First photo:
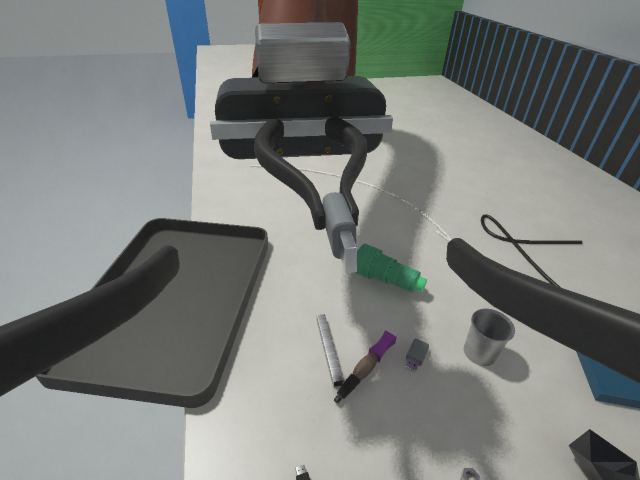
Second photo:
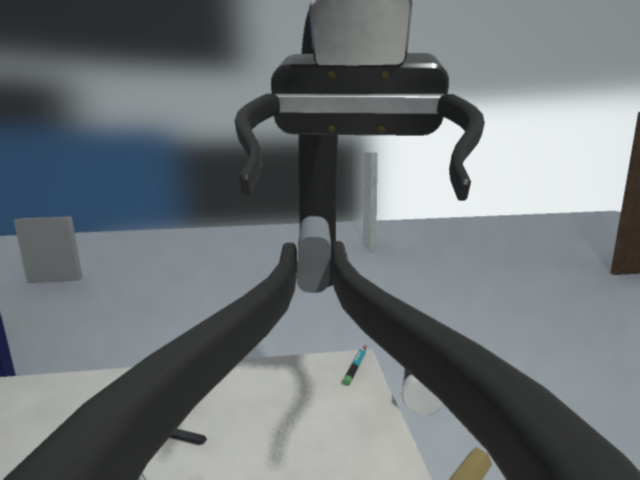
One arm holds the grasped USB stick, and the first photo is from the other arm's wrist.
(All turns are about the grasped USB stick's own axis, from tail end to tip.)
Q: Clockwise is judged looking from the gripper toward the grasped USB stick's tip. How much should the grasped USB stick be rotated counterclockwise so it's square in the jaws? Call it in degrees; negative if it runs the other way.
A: 4
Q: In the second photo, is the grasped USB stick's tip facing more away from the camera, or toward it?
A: away
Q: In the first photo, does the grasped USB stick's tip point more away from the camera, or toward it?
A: toward
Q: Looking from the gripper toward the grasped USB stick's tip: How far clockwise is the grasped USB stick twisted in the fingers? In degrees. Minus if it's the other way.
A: 4
